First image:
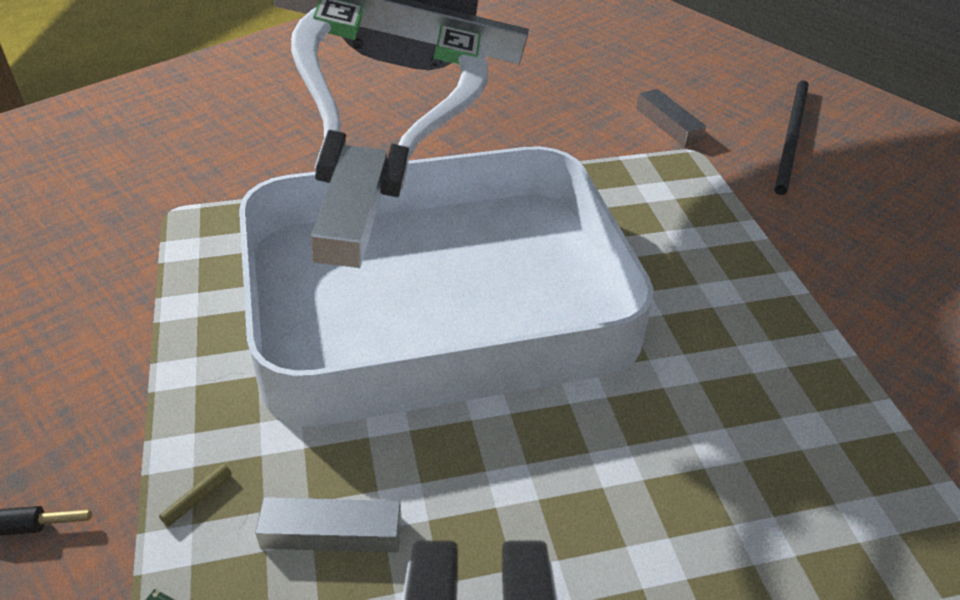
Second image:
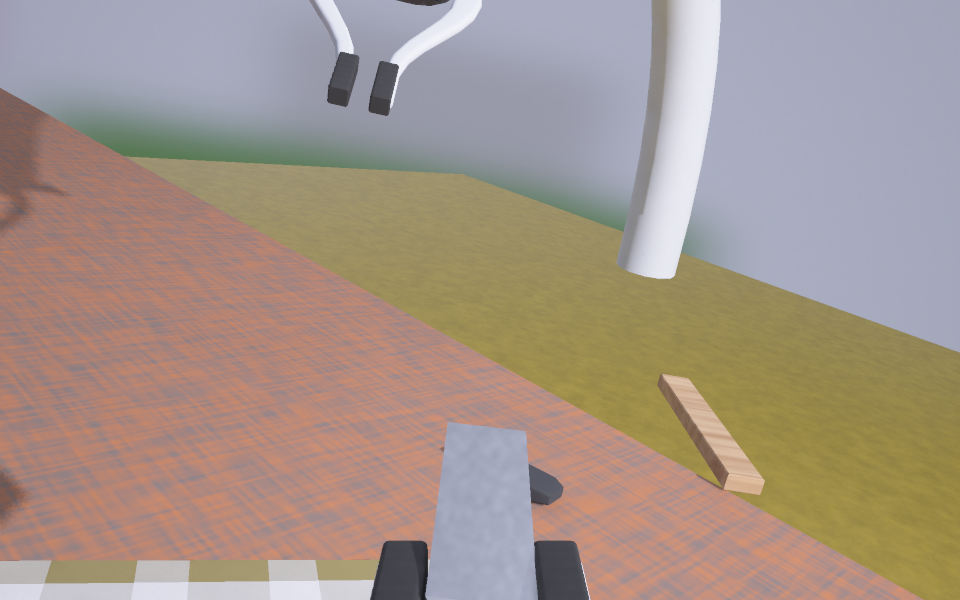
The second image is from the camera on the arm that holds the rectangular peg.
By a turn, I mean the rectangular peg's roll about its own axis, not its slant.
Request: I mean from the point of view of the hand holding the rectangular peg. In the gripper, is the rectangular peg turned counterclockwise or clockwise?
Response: clockwise
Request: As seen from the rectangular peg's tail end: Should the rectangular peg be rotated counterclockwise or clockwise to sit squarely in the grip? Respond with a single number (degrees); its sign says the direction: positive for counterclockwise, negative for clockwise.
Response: 7
